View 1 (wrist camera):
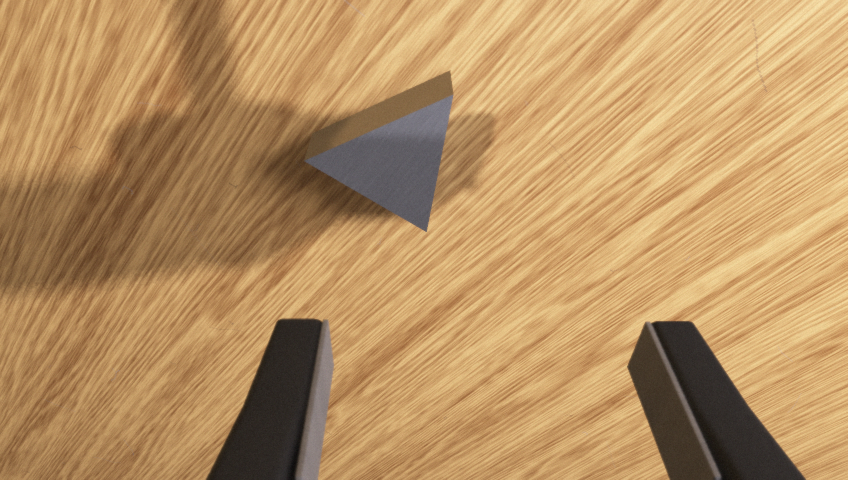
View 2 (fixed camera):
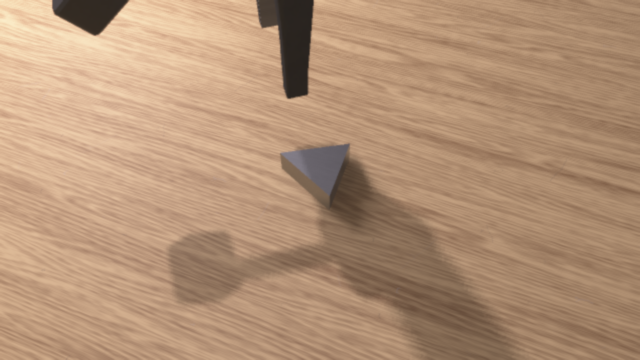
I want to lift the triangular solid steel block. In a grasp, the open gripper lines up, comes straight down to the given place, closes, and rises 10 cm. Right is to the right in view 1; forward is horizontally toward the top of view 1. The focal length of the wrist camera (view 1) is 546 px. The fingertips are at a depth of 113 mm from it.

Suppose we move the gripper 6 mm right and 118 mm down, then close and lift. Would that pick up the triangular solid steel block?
No.

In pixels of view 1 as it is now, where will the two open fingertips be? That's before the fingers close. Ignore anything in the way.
[383, 100] and [550, 103]

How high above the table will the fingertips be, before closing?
6 mm
